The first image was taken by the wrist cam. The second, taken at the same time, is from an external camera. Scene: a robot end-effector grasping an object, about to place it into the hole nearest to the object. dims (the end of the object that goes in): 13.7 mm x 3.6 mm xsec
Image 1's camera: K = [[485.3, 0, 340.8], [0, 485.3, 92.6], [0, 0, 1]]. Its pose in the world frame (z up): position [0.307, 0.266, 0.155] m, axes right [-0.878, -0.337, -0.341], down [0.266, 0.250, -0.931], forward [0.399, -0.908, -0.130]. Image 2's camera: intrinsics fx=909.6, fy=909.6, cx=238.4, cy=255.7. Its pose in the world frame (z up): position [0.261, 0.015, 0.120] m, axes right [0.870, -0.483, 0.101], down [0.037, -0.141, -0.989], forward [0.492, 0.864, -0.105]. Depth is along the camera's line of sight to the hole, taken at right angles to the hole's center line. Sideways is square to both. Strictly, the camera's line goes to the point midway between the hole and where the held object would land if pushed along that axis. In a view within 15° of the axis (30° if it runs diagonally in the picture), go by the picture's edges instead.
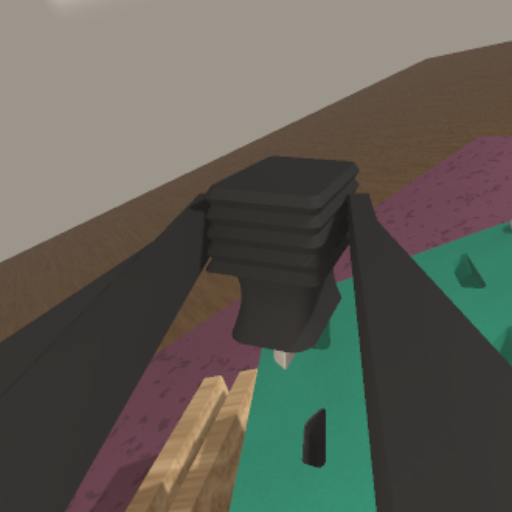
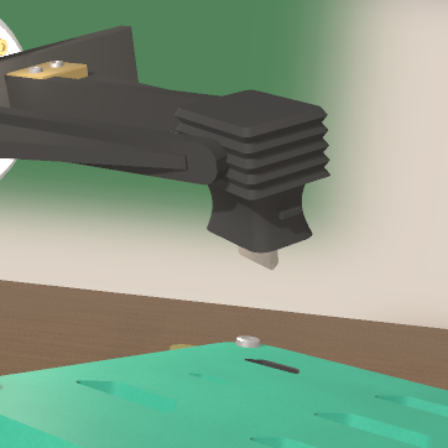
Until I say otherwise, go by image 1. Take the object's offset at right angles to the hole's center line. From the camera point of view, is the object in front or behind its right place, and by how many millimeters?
In front, 5.3 mm
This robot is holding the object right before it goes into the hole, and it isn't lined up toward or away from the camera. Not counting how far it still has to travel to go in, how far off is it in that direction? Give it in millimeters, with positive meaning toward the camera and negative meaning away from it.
+5.3 mm
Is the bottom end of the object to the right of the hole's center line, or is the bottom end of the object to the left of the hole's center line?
Right
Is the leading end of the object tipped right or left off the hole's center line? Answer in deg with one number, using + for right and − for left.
-20
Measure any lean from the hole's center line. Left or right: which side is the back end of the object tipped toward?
Right
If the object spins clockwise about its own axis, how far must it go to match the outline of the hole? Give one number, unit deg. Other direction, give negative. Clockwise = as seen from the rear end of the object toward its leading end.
-17
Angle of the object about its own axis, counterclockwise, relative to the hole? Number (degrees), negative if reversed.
-17
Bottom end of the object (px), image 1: (290, 347)
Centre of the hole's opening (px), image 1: (314, 438)
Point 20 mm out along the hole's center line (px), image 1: (281, 359)
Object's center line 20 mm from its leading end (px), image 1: (290, 252)
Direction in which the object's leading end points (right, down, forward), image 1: [0.00, 1.00, 0.09]
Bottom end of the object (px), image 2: (260, 260)
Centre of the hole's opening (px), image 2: (274, 365)
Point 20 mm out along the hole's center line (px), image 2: (284, 281)
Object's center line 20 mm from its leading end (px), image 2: (254, 177)
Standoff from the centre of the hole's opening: 24.4 mm
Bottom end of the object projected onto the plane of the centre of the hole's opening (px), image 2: (250, 363)
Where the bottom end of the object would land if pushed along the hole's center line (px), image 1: (332, 448)
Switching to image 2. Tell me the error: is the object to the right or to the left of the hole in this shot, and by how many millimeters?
To the left, 5.8 millimeters
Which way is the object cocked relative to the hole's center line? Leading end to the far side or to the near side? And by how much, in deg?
18° to the far side
